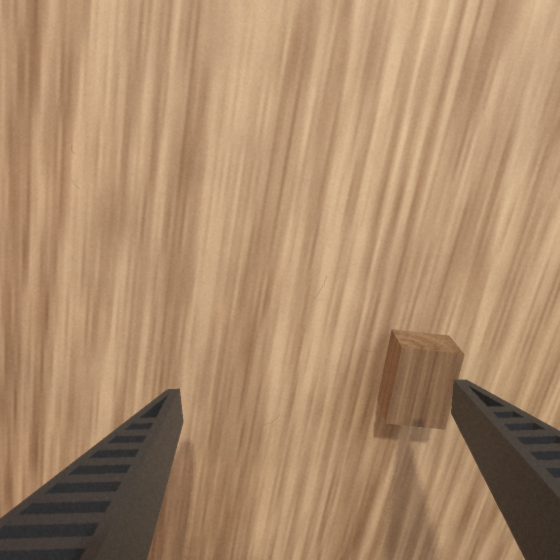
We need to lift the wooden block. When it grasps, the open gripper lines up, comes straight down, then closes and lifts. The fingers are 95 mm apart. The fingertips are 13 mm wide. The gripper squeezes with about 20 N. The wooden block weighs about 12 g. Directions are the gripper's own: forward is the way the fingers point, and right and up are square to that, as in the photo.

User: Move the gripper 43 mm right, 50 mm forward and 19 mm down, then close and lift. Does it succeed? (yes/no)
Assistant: yes
